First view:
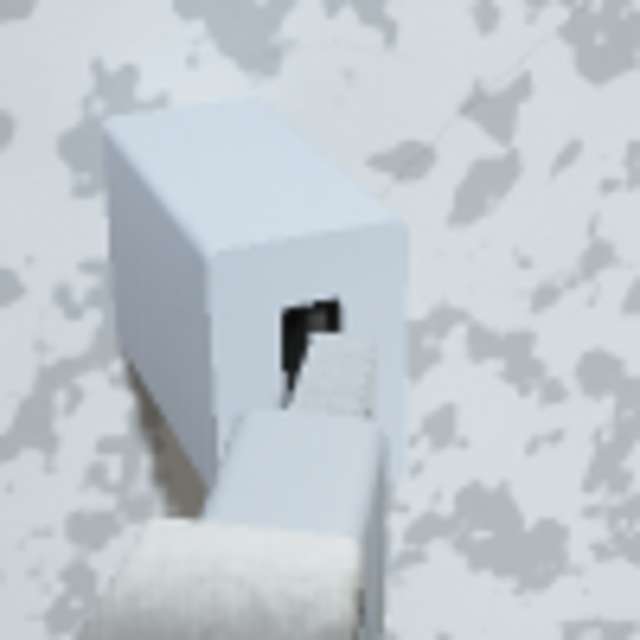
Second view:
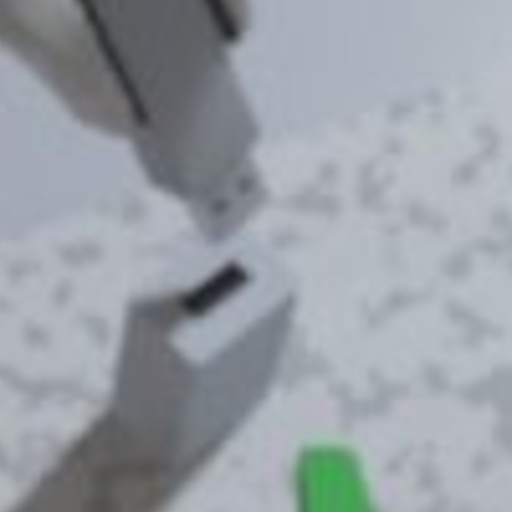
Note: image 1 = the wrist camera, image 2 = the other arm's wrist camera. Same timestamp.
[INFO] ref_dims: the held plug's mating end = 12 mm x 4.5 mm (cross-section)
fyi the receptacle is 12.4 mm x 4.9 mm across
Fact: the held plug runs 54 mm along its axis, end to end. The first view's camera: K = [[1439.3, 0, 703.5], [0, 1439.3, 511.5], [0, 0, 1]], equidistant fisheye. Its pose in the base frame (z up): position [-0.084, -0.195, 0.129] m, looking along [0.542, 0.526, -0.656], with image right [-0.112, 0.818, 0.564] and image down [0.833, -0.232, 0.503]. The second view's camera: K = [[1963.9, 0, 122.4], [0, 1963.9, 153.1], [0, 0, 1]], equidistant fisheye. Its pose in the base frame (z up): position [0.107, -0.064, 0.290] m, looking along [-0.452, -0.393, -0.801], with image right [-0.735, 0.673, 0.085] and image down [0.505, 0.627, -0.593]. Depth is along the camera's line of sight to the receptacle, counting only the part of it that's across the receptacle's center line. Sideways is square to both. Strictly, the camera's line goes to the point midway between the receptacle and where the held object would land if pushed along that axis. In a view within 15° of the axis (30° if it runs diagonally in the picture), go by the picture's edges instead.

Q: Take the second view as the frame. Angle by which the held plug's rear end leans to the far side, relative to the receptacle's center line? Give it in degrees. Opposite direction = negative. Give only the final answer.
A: 13
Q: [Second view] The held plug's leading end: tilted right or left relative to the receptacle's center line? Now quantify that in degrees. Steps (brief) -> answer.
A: Leading end at (236, 220)
30 mm back along its center line: (163, 64)
If it were straight, that would be at (264, 98)
The difference has a component of 108.0 px left
At about 7.06 px/mm, that's 108.0 / 7.06 = 15.3 mm
Its rear end leans asin(15.3 / 30) = 31° that way, so its leading end points right
Answer: right, 31°
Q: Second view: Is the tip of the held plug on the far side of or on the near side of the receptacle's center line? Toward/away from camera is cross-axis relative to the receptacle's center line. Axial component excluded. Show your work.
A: The second view: leading end at (236, 220), receptacle at (215, 289)
The first view: leading end at (346, 403), receptacle at (312, 374)
Let g be the gap along the axis, d the offset away from the second view's camera, and s the offset to the right in the second view
s ≈ 0.7 mm
In the second view it looks 11.0 mm out along the axis: 0.55 g + 0.83 d = 11.0
In the first view it looks 3.0 mm out along the axis: 0.56 g - 0.83 d - 0.03 s = 3.0
Solving: g = 12.6 mm, d = 4.9 mm
Answer: far side
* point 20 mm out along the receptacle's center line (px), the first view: (418, 501)
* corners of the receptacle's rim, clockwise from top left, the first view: (281, 308), (340, 297), (342, 436), (286, 449)
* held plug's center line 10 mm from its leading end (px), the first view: (320, 496)
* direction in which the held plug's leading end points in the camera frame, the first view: [-0.02, -0.65, 0.76]
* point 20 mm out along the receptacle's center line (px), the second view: (232, 216)
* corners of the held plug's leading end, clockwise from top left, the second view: (199, 240), (254, 192), (273, 199), (218, 248)
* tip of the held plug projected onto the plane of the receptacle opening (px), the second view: (226, 265)
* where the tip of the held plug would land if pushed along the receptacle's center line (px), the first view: (284, 329)
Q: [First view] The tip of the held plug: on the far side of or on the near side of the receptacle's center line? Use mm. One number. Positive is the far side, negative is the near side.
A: -4.9
